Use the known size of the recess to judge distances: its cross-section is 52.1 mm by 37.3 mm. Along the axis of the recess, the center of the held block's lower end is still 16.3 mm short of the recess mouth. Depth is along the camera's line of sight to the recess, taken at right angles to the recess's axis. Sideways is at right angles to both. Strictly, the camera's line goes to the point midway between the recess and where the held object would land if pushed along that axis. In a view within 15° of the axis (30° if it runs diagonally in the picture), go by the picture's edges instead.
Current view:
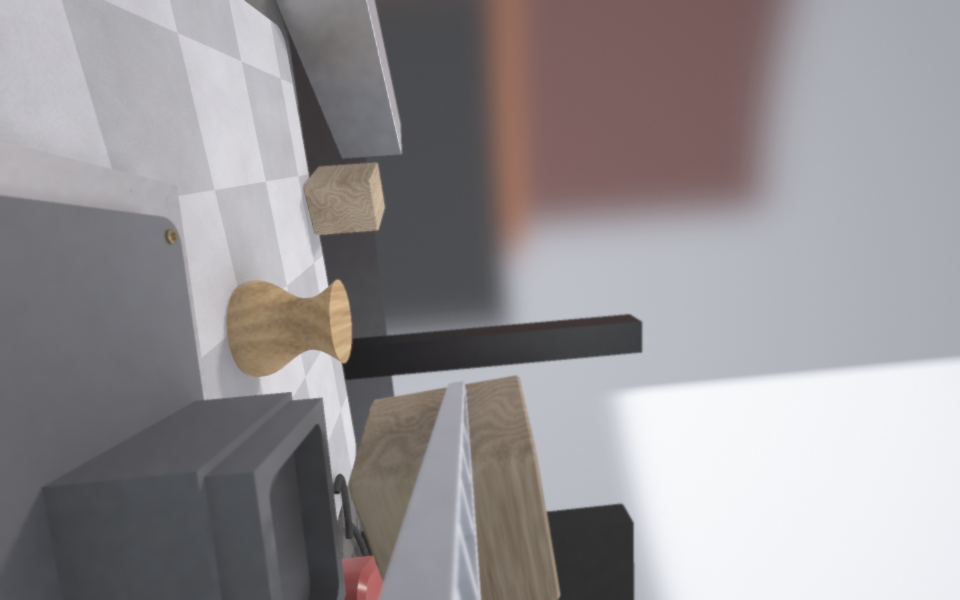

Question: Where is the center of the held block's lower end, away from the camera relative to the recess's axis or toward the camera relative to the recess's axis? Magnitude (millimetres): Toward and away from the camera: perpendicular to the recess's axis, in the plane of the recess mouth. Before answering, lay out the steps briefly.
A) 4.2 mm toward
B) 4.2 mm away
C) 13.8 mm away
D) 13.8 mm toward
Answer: Leading end at (385, 506), recess at (310, 546)
Gap along the axis ≈ 16.3 mm
Pushed straight in, it lands at (327, 512)
Its miss has a component of 16.0 px away from the camera
Scale that way ≈ 1.16 px/mm
Offset = 16.0 / 1.16 = 13.8 mm
Final answer: C
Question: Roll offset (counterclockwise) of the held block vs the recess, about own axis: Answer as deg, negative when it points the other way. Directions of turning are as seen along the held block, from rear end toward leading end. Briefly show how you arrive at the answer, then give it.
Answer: Across its leading end, its midline runs from (362, 436) to (406, 567)
Matched to the recess, that would run from (367, 423) to (402, 586)
So it's rolled about 16° counterclockwise
Final answer: 16
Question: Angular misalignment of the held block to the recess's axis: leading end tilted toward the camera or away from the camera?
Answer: Away
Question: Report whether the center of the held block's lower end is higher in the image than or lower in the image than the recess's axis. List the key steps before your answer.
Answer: Leading end at (385, 506), recess at (310, 546)
Gap along the axis ≈ 16.3 mm
Pushed straight in, it lands at (327, 512)
Its miss has a component of 32.0 px up in the image
Scale that way ≈ 4.17 px/mm
Offset = 32.0 / 4.17 = 7.7 mm
Final answer: Higher
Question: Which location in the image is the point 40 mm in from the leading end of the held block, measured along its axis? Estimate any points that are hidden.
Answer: (524, 483)
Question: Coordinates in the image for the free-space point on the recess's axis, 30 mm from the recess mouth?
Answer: (430, 533)
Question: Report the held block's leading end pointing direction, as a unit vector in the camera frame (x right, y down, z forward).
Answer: [-0.98, 0.18, 0.03]
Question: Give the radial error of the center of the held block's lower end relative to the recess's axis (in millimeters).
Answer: 15.8 mm
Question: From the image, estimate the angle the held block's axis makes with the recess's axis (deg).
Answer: 7°
